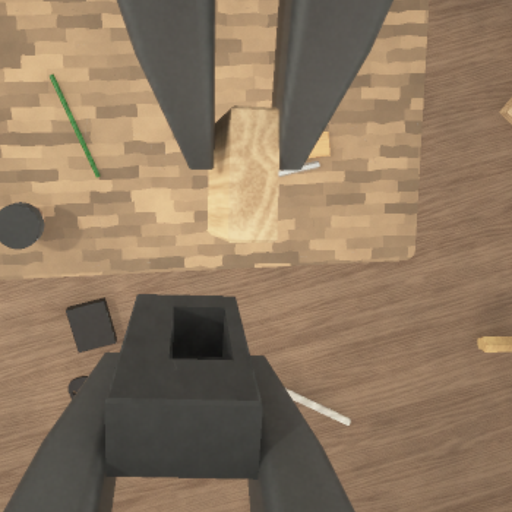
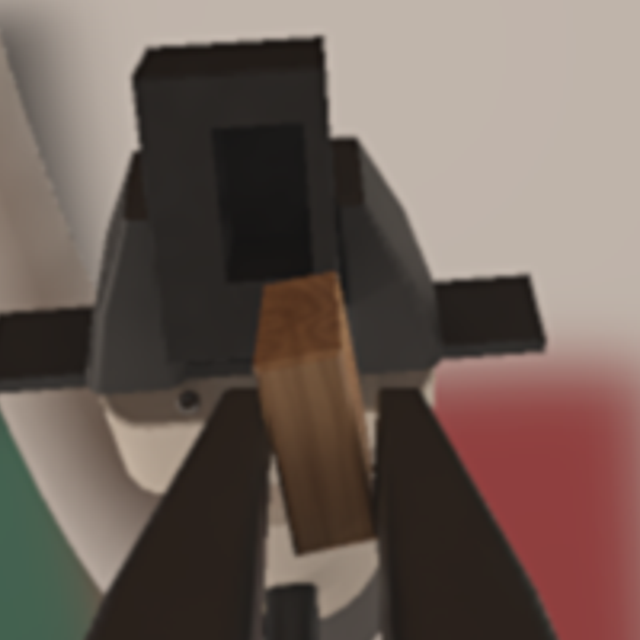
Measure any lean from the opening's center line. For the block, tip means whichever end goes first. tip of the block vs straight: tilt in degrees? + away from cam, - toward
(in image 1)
-11°
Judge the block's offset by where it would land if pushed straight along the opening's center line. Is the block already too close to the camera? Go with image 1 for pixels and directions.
Yes
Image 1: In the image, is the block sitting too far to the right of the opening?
Yes
